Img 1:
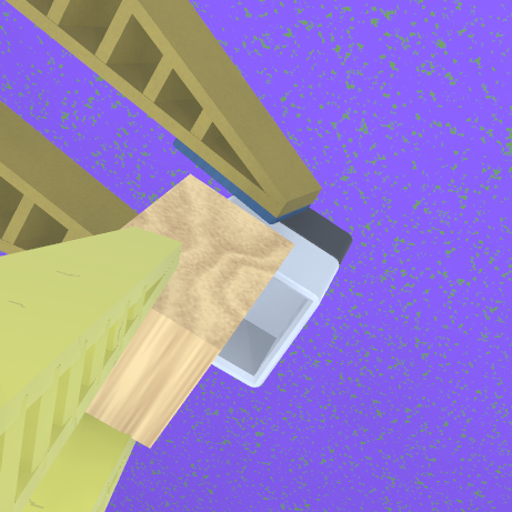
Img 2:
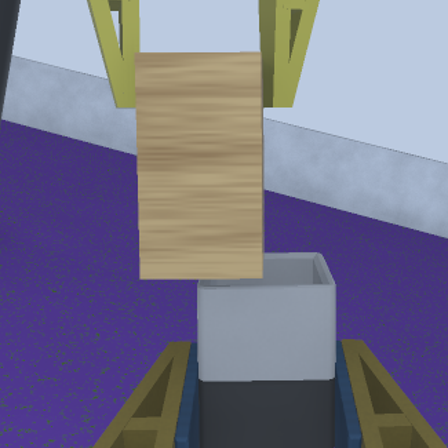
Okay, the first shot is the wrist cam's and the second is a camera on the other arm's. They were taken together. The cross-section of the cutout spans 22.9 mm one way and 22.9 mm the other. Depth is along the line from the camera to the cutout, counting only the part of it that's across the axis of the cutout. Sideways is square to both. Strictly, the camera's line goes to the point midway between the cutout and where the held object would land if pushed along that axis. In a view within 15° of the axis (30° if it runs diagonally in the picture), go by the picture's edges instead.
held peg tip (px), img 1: [214, 252]
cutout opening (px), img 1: [229, 311]
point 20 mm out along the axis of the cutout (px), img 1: [192, 361]
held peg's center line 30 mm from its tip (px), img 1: [148, 325]
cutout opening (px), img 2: [265, 267]
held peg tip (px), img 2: [208, 262]
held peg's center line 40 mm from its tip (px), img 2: [205, 64]
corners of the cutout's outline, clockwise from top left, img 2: [216, 255], [313, 254], [323, 282], [208, 283]
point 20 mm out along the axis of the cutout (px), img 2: [265, 176]
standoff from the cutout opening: 0.3 cm
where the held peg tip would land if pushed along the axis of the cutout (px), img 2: [208, 279]
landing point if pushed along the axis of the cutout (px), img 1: [220, 246]

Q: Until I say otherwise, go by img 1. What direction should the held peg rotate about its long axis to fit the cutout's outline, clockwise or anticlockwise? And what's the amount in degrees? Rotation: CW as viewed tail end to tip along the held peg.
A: anticlockwise, 1 degree

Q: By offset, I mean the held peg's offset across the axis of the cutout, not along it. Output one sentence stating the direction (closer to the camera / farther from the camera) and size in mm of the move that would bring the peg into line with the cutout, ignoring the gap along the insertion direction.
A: Move it 11 mm farther from the camera.

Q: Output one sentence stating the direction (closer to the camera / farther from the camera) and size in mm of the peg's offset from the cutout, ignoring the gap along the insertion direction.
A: The peg is 11 mm closer to the camera.

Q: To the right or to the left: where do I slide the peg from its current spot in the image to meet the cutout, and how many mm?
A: To the right, 9 mm

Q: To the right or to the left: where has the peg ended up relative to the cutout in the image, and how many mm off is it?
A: To the left, 9 mm

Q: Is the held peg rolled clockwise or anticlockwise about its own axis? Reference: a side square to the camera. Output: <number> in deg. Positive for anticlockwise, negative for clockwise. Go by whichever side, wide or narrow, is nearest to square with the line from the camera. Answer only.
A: 7

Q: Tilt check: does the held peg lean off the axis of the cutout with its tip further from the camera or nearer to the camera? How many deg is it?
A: 0 degrees

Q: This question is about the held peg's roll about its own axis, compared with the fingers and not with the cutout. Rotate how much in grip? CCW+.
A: +18°

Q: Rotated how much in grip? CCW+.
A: -18°

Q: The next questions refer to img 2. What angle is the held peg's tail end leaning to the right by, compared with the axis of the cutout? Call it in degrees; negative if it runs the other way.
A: 0

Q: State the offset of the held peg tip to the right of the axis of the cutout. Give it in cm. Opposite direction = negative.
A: -1.2

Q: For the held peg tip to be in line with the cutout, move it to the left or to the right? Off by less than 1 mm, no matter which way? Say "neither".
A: right
